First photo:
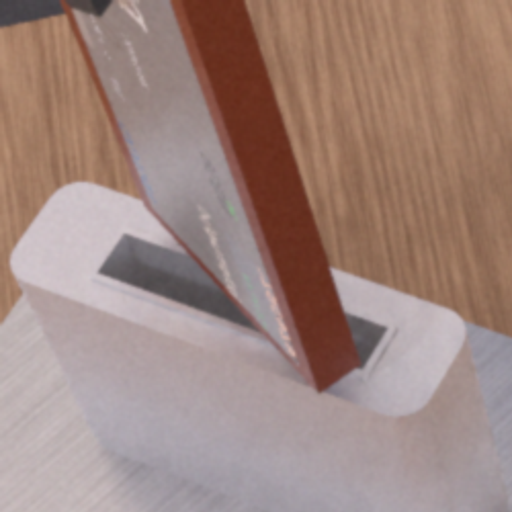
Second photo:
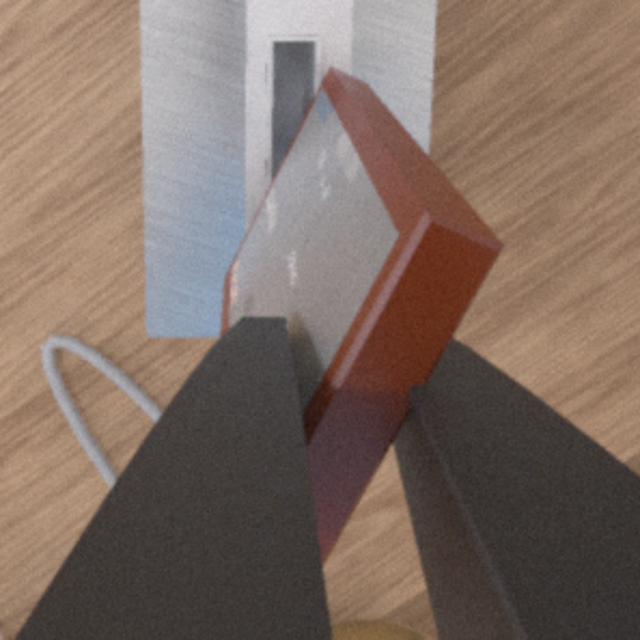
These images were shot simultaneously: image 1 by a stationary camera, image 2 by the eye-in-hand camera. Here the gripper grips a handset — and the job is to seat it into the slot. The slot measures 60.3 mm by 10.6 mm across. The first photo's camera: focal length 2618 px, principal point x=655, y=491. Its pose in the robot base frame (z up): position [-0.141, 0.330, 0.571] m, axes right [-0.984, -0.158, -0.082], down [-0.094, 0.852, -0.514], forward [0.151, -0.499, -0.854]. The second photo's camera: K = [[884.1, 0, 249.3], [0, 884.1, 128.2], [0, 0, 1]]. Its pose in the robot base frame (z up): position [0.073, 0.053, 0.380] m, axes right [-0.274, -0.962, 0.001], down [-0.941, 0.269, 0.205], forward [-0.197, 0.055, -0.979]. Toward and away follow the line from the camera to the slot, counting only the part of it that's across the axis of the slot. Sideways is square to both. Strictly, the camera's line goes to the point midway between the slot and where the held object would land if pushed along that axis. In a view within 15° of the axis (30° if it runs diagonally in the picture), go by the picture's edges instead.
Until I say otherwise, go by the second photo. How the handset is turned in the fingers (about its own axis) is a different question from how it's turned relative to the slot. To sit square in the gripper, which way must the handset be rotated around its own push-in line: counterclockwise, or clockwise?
It must be rotated counterclockwise, by 25 degrees.
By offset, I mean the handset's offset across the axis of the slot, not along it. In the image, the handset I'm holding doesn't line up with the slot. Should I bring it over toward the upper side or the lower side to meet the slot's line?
upper
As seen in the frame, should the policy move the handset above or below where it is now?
Above
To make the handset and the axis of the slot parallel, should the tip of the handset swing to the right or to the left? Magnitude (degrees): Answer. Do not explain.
0°
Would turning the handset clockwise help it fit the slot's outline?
No.
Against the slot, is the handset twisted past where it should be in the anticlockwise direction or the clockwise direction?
clockwise
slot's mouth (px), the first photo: x=240, y=299
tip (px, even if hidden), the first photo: x=251, y=286
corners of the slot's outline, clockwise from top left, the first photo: x=124, y=232, x=388, y=327, x=362, y=370, x=96, y=272
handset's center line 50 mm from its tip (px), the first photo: x=190, y=120
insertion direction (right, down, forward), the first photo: [0.08, 0.51, 0.85]
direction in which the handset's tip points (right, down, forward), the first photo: [0.08, 0.51, 0.85]
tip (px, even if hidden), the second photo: x=293, y=181
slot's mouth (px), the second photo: x=292, y=160
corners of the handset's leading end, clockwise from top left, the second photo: x=331, y=69, x=362, y=84, x=257, y=288, x=228, y=275
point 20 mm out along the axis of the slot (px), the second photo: x=296, y=180
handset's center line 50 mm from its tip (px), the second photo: x=306, y=250
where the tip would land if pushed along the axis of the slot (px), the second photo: x=292, y=175
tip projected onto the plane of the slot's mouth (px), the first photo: x=258, y=305
